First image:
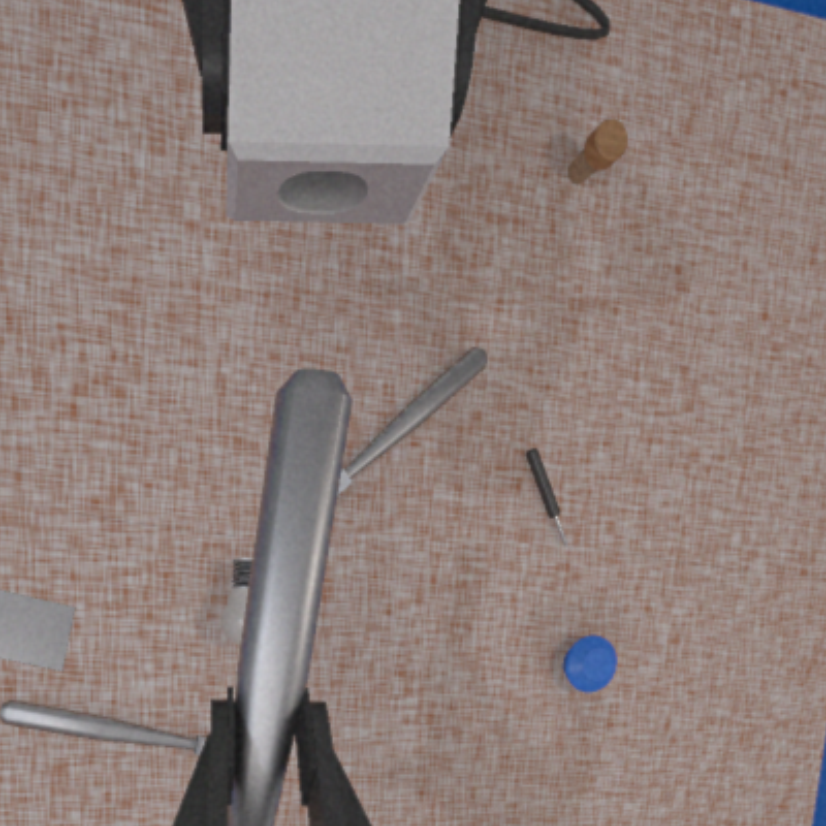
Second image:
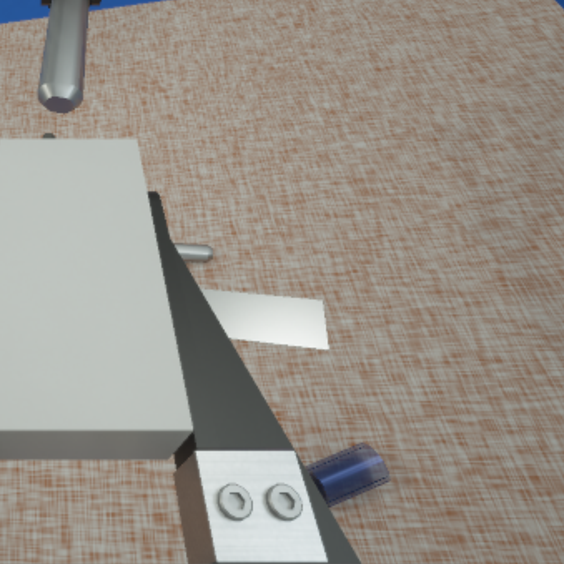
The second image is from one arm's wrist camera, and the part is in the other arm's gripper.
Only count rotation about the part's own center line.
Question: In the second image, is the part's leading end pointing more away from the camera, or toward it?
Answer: Toward

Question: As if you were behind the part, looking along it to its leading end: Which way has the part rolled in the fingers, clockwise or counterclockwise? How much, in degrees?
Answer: 6 degrees counterclockwise
